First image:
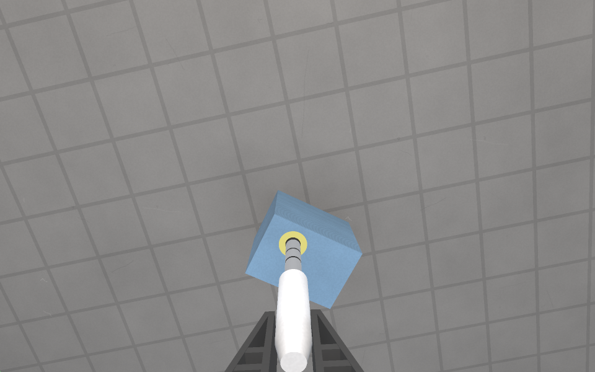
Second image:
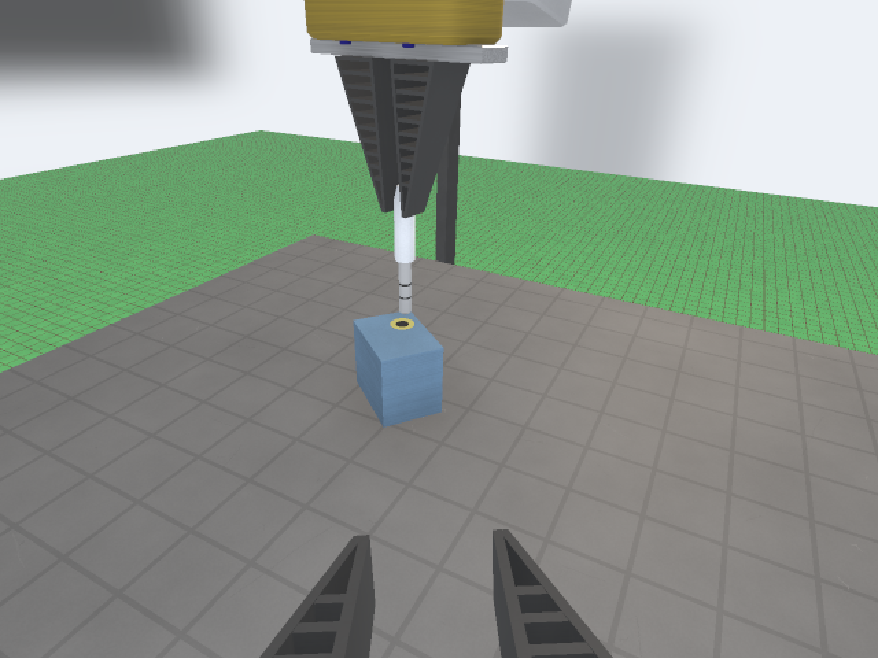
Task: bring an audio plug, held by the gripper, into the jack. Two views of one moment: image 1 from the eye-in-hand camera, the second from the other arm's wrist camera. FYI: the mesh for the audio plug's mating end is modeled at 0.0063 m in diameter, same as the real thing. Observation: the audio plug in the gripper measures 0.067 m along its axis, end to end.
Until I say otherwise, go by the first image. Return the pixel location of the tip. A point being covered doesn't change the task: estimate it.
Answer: x=293, y=245
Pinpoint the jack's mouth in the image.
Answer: x=292, y=244
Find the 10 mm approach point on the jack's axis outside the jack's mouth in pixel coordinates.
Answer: x=293, y=254
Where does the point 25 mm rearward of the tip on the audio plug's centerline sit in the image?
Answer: x=293, y=274
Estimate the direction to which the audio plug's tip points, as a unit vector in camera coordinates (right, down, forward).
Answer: [-0.02, -0.26, 0.97]
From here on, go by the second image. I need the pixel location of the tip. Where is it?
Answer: x=405, y=312
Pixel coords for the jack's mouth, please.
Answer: x=402, y=323
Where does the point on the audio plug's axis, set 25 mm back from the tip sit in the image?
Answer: x=404, y=268
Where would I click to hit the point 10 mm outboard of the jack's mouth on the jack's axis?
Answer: x=402, y=307
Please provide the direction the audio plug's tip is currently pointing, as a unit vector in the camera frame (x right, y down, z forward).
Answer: [-0.02, 0.88, 0.48]
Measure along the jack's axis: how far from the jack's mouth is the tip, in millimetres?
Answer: 6.0 mm
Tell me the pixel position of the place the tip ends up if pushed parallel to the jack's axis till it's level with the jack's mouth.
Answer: x=405, y=322
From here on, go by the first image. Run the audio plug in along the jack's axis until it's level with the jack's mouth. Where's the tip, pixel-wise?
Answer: x=293, y=239
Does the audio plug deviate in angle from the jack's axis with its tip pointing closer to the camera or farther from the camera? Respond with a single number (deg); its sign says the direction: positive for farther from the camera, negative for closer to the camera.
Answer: 0
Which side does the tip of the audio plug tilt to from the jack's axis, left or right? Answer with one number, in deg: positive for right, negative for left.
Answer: 0
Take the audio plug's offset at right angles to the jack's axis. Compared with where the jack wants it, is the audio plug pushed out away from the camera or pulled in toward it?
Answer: Pulled in
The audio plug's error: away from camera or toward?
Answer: Toward the camera.
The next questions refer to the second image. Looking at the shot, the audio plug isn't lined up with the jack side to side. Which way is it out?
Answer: Right
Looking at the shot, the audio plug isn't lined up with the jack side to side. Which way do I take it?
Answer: Left
